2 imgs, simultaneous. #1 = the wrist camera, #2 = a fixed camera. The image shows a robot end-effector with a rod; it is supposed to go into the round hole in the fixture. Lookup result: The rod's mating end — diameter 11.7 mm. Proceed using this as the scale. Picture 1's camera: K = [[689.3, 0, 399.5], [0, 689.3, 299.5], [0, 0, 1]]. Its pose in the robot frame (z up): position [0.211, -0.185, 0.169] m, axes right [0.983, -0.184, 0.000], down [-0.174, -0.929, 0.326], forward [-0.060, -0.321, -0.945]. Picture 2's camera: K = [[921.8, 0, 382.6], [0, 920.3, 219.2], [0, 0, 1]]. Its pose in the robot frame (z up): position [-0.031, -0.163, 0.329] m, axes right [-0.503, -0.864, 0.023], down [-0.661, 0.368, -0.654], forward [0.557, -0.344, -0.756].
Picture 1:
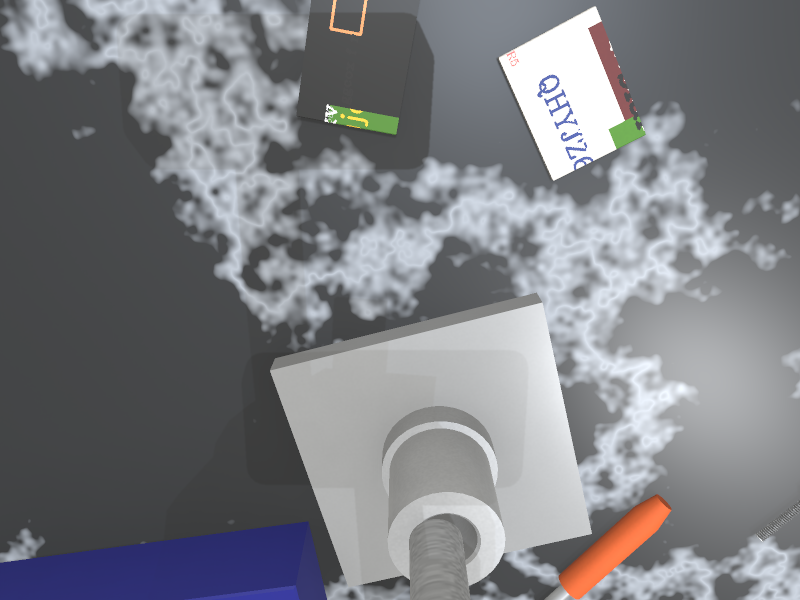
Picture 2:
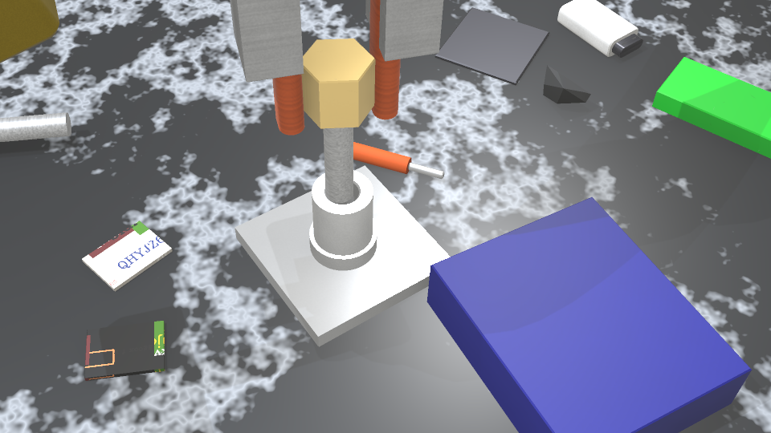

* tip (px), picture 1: (435, 541)
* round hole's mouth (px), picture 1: (446, 542)
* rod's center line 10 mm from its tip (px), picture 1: (438, 573)
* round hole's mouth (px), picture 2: (342, 191)
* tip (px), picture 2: (339, 192)
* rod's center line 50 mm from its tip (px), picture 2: (337, 103)
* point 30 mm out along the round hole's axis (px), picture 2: (341, 140)
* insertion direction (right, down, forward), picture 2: [-0.02, 0.65, 0.76]
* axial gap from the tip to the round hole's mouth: 2.4 mm
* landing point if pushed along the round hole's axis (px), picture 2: (339, 196)
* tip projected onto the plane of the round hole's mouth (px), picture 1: (435, 534)

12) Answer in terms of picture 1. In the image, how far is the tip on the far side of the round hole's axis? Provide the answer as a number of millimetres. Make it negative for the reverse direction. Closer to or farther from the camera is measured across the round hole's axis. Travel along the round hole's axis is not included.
-2.3

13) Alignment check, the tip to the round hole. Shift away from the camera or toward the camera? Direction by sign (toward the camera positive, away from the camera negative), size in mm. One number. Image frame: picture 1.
-2.3

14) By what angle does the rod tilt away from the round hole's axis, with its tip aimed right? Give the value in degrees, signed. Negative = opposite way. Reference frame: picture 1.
0

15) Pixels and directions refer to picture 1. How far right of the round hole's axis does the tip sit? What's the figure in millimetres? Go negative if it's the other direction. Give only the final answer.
-2.3

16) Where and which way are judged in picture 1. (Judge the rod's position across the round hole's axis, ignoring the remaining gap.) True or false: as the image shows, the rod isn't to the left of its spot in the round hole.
False
